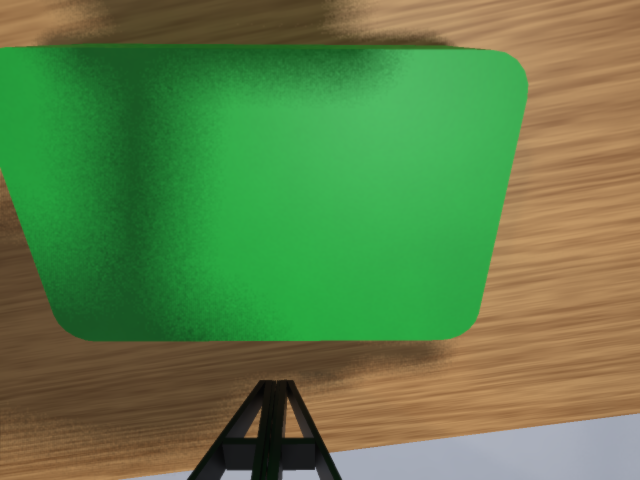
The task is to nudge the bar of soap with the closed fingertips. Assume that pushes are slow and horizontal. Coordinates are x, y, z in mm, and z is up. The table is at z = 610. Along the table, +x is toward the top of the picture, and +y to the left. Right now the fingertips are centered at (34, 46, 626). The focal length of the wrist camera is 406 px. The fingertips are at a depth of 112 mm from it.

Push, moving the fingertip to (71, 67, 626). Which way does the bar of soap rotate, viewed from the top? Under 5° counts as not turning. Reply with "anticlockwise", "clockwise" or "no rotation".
clockwise

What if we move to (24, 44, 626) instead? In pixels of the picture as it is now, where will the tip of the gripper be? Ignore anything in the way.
(287, 415)

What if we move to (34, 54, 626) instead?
(248, 388)

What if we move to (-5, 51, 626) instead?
(266, 478)
